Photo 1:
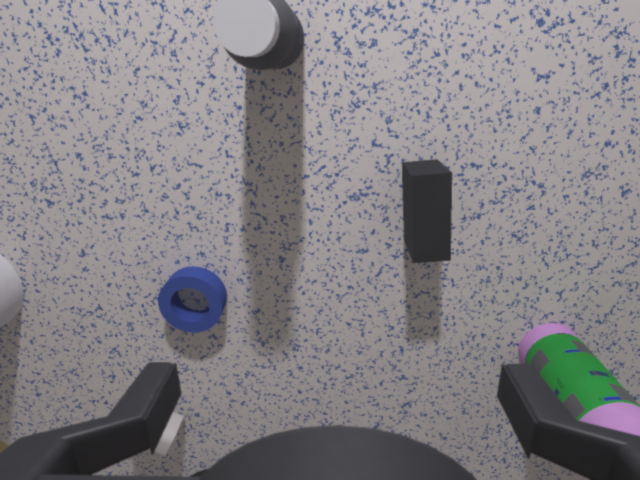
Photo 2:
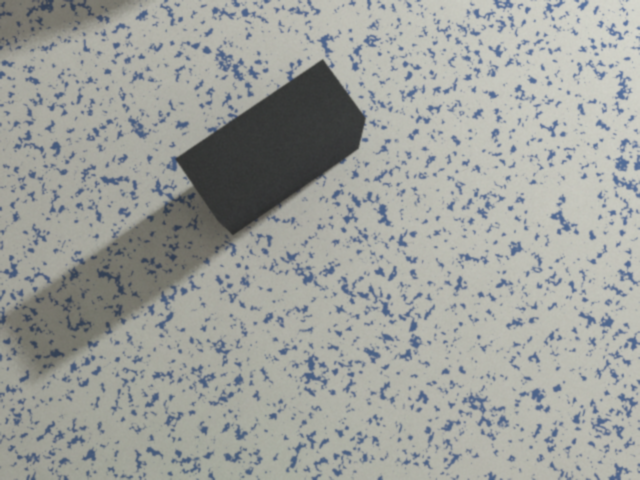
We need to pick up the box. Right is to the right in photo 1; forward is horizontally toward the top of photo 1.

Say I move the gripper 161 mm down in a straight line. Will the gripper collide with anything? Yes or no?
No
